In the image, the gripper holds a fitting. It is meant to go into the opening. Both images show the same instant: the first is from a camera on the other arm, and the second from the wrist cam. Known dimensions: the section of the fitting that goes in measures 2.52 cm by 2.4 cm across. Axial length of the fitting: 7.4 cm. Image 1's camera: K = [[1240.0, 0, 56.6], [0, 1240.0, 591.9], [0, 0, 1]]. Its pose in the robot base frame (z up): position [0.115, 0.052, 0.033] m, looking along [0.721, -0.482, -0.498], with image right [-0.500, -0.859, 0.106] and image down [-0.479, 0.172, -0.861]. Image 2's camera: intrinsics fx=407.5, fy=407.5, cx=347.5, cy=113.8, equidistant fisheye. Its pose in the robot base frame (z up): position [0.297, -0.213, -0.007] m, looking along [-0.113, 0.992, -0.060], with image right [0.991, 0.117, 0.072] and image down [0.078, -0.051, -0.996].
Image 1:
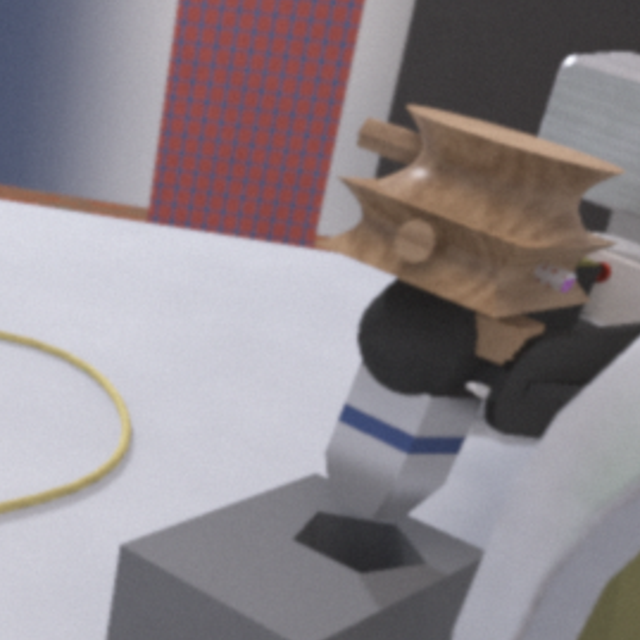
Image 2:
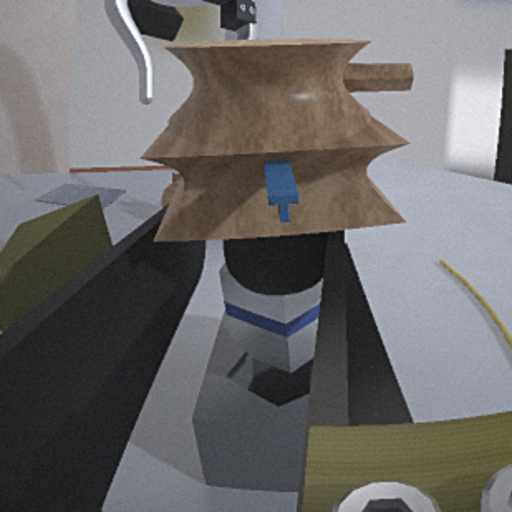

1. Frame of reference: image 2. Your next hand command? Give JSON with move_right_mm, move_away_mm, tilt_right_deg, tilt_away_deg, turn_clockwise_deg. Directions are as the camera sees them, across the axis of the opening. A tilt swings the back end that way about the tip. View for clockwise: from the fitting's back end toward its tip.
{"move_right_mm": -1.6, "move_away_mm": 1.1, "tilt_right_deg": 5, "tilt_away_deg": 7, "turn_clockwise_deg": 7}
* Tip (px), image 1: [363, 502]
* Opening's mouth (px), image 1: [358, 541]
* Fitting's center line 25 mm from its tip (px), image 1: [411, 390]
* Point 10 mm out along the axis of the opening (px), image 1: [369, 498]
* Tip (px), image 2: [286, 349]
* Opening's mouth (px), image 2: [280, 370]
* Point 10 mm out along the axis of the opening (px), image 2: [280, 340]
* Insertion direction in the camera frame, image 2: [-0.07, 1.00, 0.06]
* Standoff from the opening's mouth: 8.2 mm
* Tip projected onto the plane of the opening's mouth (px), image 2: [286, 373]
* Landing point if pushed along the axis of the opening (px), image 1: [354, 537]

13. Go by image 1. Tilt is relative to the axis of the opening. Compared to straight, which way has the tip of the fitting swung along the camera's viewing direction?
Toward the camera

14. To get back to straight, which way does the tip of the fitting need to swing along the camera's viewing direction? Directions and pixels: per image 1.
Away from the camera
